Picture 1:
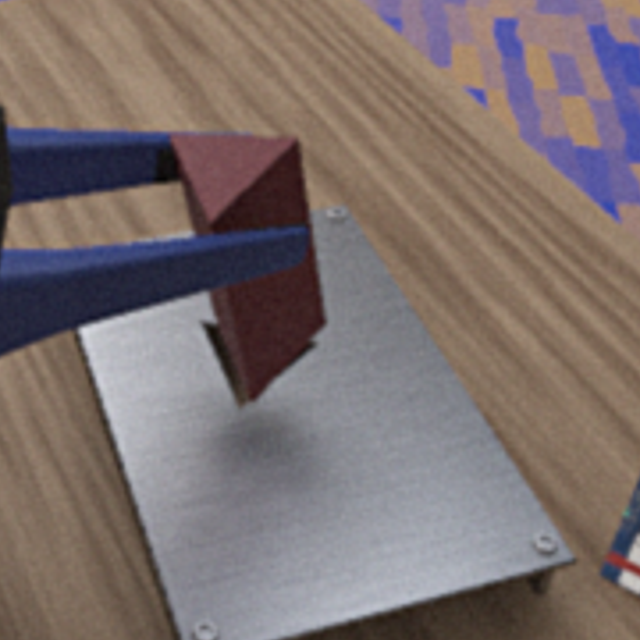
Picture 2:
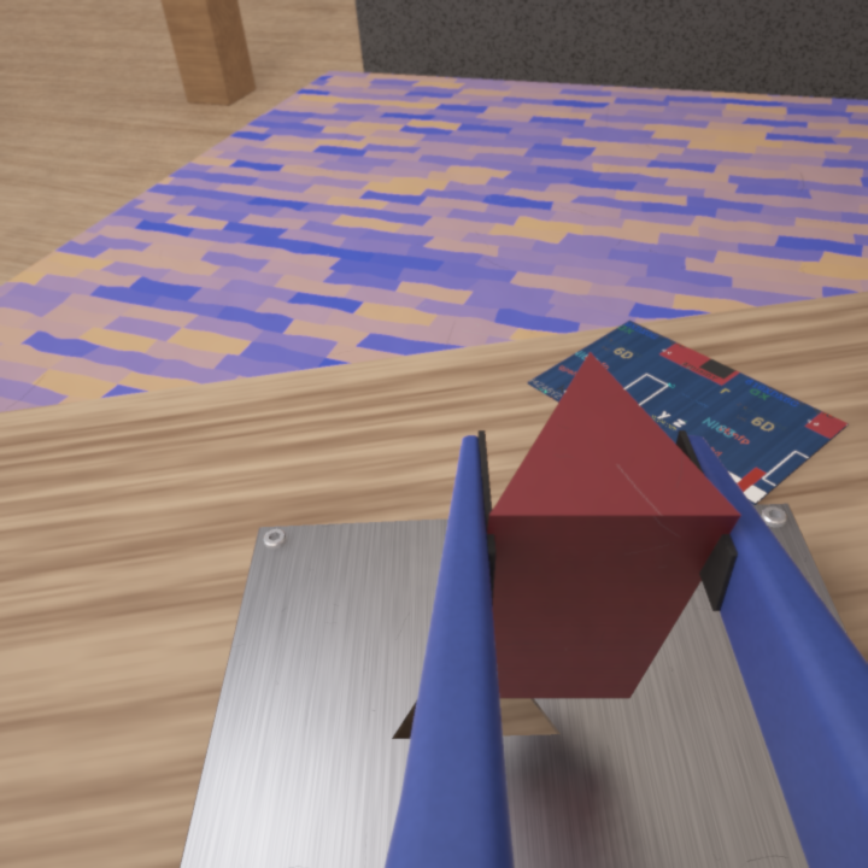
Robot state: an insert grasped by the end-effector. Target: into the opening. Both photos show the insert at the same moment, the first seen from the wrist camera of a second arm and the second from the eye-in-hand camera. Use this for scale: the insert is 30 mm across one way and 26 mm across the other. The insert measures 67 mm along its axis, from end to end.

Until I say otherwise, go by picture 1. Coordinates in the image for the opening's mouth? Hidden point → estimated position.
[253, 356]
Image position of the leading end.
[264, 347]
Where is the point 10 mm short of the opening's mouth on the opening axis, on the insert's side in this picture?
[255, 329]
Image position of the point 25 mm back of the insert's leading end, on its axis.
[251, 285]
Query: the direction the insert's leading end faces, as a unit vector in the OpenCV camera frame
[0.16, 0.73, 0.67]
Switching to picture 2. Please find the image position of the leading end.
[545, 653]
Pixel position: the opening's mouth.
[474, 692]
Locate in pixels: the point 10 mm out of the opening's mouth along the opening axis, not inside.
[472, 665]
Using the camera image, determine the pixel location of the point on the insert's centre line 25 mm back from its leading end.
[562, 598]
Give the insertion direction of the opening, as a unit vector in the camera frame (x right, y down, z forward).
[0.07, 0.76, 0.64]
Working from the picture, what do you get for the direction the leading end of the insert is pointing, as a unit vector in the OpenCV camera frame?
[0.00, 0.59, 0.81]
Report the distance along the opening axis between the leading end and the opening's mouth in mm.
18.3 mm
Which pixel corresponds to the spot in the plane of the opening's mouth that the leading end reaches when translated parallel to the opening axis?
[543, 705]
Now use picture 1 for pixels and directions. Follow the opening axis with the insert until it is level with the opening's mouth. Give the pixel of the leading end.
[259, 397]
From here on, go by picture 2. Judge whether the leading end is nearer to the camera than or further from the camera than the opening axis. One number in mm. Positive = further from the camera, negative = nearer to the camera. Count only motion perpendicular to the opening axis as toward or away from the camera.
-2.8
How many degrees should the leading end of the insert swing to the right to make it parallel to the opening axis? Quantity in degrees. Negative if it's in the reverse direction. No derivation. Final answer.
5
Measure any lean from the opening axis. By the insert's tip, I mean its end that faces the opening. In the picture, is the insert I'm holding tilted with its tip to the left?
Yes
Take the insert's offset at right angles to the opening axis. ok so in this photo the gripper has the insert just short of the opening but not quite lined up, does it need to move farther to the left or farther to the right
farther to the left
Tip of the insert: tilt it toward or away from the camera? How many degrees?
Toward, 13°
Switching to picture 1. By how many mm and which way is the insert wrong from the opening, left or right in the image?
2.7 mm right
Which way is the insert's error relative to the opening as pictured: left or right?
Right
